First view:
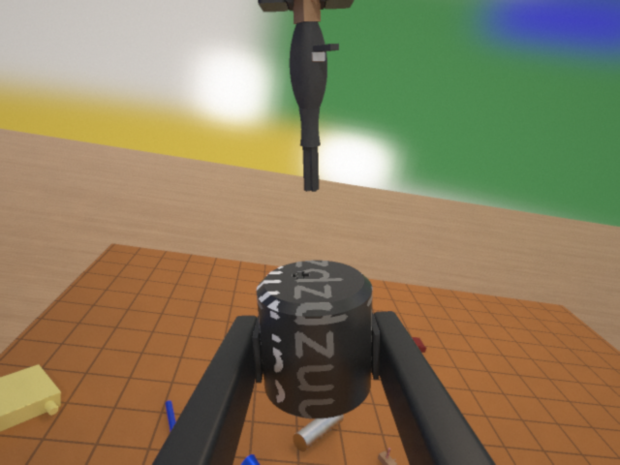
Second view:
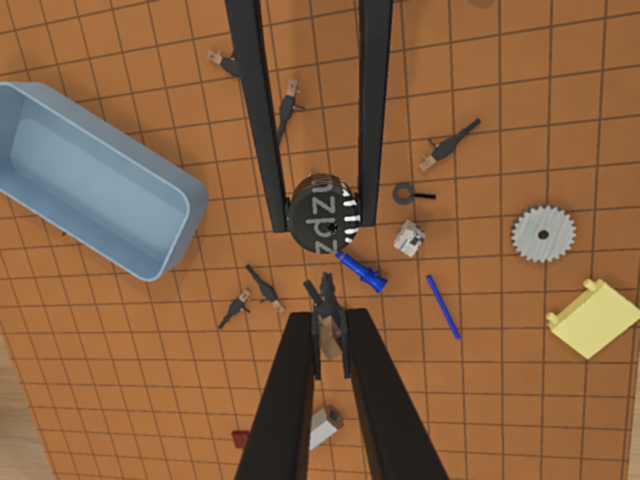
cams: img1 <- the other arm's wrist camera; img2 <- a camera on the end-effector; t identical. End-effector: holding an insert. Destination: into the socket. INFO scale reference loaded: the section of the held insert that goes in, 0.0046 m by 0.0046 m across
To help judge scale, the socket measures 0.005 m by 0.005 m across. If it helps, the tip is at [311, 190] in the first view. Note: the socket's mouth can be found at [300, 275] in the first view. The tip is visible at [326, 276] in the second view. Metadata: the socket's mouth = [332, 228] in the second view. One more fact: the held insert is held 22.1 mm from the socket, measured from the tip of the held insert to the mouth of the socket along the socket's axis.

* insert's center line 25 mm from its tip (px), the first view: [309, 106]
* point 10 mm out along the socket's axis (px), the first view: [299, 243]
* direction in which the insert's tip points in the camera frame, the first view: [0.04, 0.93, 0.35]
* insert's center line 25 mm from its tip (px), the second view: [328, 299]
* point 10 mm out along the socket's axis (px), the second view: [333, 234]
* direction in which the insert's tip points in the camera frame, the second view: [0.02, -0.28, 0.96]
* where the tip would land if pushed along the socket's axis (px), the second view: [325, 258]
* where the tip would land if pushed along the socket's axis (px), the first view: [313, 255]
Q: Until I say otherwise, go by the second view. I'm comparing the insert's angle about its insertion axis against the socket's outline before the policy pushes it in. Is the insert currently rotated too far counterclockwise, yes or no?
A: Yes.
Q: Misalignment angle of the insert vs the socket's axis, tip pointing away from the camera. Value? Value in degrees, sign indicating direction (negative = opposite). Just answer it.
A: 1.0
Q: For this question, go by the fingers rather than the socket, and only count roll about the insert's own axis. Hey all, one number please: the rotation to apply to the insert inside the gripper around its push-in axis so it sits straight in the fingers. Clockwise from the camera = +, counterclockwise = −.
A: 26.4°
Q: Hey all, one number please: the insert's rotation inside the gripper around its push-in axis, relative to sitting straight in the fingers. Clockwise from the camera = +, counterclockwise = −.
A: -26.4°
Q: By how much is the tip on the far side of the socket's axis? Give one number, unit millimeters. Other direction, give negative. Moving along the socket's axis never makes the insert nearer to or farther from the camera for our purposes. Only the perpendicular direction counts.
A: 15
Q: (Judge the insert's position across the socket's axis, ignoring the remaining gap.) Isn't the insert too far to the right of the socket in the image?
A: No
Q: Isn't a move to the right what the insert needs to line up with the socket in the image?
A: Yes
